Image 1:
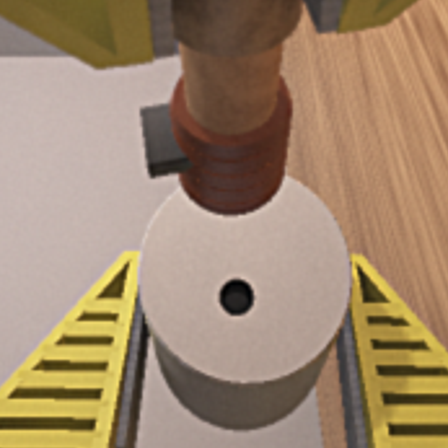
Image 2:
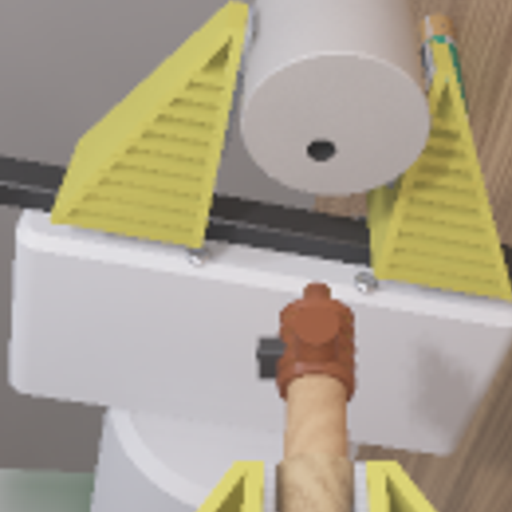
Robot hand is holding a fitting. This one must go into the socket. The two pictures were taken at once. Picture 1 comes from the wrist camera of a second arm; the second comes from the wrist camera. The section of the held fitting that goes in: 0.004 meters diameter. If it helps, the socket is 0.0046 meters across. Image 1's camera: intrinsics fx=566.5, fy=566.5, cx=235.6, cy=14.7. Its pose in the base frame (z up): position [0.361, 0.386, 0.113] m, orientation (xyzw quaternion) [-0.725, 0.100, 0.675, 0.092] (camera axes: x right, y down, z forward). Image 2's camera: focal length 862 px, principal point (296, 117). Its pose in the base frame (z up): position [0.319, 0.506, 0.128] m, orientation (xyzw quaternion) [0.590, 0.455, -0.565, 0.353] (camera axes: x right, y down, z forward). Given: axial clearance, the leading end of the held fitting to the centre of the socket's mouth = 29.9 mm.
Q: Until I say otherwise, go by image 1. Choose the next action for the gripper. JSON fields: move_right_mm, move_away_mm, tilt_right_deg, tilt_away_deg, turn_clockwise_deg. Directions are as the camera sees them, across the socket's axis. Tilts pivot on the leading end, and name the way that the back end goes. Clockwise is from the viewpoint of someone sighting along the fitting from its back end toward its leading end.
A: {"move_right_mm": 1.1, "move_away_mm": -0.2, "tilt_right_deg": 1, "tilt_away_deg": 1, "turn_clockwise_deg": 0}
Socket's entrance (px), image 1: (236, 296)
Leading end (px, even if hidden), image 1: (231, 189)
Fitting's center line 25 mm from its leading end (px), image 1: (231, 20)
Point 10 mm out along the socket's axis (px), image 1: (238, 268)
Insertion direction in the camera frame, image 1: [-0.02, 0.71, 0.70]
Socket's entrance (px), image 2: (321, 150)
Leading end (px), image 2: (316, 290)
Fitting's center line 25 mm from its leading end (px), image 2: (315, 459)
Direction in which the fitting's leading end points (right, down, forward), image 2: [0.02, -0.65, 0.76]
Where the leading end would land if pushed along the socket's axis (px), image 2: (315, 148)
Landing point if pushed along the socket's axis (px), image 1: (228, 294)
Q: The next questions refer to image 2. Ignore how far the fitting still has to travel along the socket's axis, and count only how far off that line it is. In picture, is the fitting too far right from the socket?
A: No
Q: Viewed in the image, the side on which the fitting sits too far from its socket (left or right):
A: Left
